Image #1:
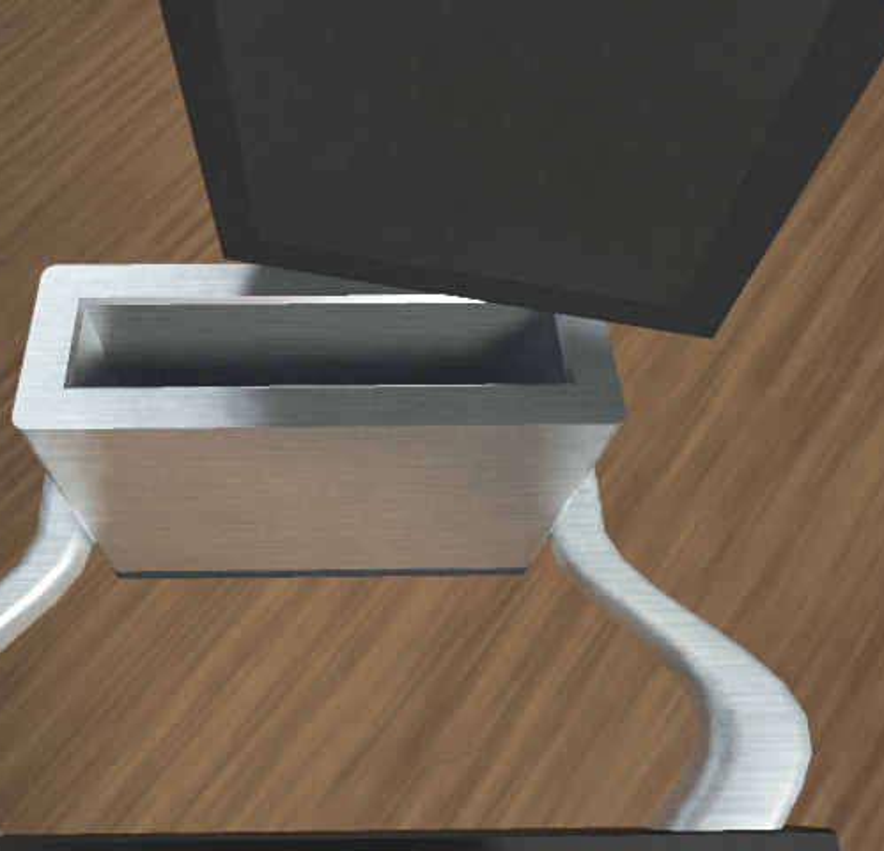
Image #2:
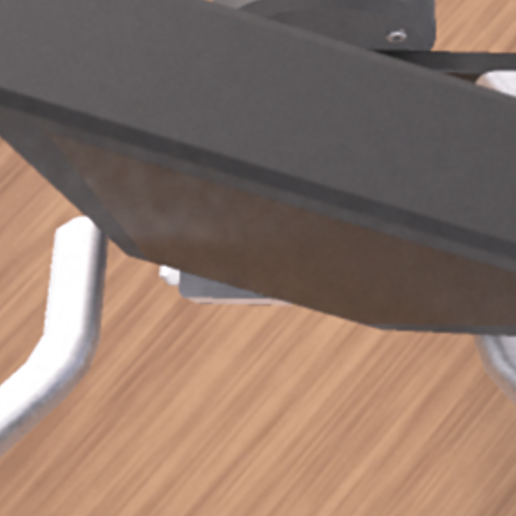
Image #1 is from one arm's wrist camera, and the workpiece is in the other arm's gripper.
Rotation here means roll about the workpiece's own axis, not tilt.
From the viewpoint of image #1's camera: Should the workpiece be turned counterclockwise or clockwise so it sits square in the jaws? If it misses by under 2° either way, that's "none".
counterclockwise

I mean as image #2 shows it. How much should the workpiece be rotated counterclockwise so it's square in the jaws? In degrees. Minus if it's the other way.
16.1

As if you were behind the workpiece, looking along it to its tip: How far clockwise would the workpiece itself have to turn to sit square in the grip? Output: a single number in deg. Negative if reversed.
-16.1

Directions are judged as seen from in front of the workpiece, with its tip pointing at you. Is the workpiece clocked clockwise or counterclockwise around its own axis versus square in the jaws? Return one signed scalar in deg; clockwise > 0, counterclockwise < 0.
-16.1
